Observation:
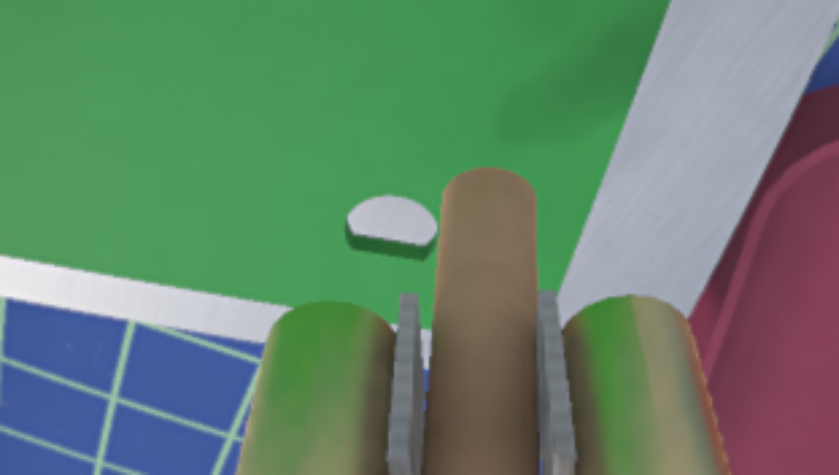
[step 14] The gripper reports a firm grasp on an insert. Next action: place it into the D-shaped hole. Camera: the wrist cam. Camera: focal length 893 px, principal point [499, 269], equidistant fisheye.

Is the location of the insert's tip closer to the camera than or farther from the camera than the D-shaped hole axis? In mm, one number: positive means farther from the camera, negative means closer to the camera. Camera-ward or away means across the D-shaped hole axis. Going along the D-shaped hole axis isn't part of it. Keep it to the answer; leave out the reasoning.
-12
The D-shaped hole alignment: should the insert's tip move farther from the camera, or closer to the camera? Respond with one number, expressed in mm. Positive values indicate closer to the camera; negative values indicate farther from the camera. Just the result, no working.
-12
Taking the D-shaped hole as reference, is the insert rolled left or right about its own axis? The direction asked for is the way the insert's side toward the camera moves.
Left
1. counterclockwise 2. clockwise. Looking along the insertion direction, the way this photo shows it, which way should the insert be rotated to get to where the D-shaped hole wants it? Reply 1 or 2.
2
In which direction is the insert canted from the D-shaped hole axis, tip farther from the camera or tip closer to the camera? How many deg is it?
Closer, 9°
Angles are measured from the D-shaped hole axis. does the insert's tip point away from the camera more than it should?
no
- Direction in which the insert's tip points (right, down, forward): [0.02, -0.78, 0.63]
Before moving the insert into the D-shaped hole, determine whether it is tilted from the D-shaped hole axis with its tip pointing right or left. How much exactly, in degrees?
Right, 1°
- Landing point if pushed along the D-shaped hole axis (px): [488, 160]
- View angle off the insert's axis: 47°
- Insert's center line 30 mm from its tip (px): [481, 435]
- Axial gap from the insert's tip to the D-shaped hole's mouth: 8 mm
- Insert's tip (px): [489, 201]
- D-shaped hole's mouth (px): [391, 233]
